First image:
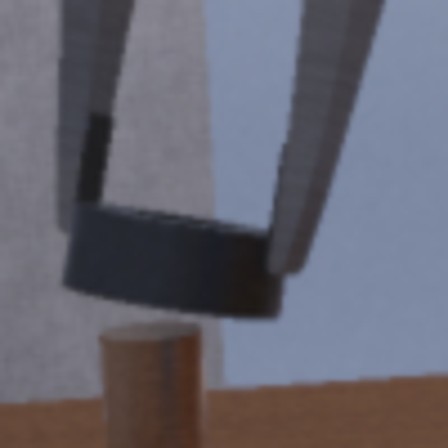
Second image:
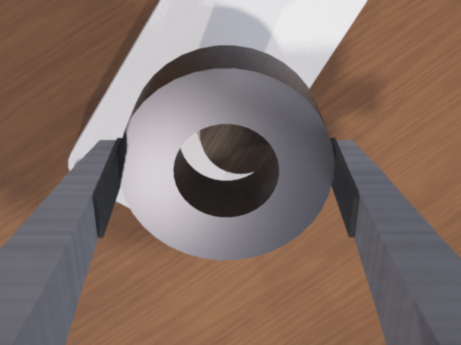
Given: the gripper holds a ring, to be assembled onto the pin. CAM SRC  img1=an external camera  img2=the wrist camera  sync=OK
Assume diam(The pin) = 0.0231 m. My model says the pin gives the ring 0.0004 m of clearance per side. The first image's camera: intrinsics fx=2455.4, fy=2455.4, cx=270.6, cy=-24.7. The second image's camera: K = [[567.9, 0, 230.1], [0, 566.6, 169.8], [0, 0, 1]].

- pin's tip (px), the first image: (151, 330)
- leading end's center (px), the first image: (170, 302)
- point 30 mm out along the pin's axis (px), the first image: (143, 196)
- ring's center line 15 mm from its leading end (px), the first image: (181, 234)
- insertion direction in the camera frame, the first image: [0.05, 1.00, 0.04]
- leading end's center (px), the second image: (226, 139)
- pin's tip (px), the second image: (243, 132)
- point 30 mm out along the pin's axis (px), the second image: (265, 163)
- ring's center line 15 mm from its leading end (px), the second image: (226, 165)
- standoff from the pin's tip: 0.66 cm
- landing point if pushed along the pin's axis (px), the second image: (222, 133)
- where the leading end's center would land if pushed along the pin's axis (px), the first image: (172, 331)
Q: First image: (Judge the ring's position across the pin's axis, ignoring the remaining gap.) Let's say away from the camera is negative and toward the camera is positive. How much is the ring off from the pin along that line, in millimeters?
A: +2.9 mm
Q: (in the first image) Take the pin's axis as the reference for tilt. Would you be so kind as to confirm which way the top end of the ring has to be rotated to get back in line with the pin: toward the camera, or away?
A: Toward
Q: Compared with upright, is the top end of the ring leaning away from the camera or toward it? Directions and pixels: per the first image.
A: away
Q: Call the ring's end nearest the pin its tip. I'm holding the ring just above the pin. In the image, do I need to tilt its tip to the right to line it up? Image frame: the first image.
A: Yes
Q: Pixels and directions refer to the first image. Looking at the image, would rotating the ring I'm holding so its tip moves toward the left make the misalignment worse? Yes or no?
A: Yes
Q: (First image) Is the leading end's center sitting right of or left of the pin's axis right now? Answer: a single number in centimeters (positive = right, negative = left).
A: 0.46
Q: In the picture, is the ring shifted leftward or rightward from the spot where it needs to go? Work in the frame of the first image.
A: It's shifted rightward.
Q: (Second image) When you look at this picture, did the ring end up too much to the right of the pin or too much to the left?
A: left
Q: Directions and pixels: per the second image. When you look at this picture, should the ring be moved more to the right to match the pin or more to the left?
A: right
